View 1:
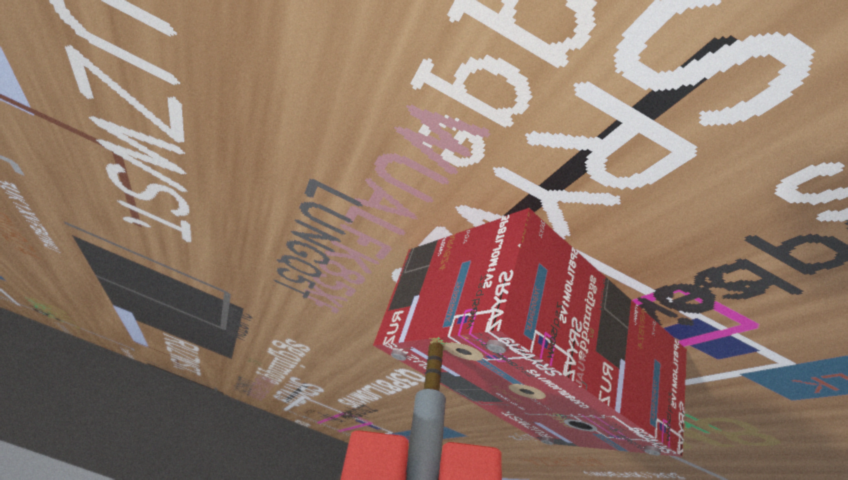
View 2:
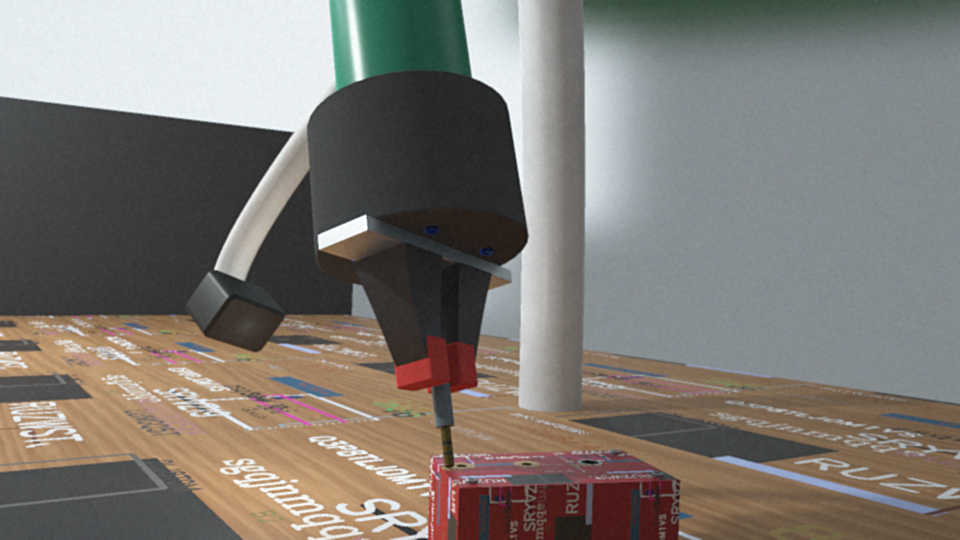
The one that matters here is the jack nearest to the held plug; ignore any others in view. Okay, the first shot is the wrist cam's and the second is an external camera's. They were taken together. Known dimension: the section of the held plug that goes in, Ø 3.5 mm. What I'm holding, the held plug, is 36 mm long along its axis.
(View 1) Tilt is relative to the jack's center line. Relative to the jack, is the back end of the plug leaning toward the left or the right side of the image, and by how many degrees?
Toward the right side, 9 degrees
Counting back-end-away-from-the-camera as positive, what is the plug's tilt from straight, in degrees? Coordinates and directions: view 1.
-19 degrees
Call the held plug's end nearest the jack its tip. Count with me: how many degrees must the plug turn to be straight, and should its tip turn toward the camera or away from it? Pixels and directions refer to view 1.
19 degrees, toward the camera.
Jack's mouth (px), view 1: (463, 351)
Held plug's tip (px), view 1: (436, 345)
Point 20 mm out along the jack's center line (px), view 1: (440, 437)
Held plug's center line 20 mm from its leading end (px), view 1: (427, 423)
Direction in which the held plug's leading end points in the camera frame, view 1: [0.11, -0.65, 0.75]
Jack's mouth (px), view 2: (461, 465)
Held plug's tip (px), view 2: (449, 467)
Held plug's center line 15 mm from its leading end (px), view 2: (444, 423)
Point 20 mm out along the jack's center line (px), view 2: (463, 408)
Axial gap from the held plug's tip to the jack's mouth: 1 mm
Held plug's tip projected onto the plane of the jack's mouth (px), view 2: (449, 469)
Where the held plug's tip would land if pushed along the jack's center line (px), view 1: (437, 343)
